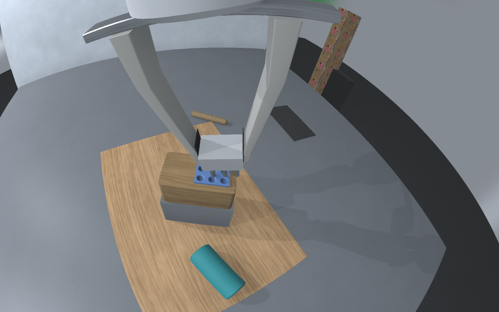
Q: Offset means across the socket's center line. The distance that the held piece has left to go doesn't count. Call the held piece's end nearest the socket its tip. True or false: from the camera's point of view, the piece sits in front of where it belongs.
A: False

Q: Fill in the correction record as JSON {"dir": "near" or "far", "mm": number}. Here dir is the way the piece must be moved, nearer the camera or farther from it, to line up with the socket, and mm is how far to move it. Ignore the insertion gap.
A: {"dir": "near", "mm": 5.3}

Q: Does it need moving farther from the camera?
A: No.

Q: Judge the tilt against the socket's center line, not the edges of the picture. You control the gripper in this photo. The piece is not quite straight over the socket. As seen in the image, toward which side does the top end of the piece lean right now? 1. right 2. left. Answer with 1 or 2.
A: 2

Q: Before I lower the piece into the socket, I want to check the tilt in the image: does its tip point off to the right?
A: Yes

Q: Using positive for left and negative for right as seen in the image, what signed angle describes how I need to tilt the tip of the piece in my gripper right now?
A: 10.8°

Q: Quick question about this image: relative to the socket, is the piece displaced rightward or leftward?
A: It's displaced rightward.

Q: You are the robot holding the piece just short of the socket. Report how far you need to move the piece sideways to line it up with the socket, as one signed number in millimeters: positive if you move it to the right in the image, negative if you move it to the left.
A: -11.9 mm

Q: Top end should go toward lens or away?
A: away

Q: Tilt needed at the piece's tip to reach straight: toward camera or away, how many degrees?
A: Toward, 10.9°

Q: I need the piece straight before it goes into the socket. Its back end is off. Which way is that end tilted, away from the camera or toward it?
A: Toward the camera.
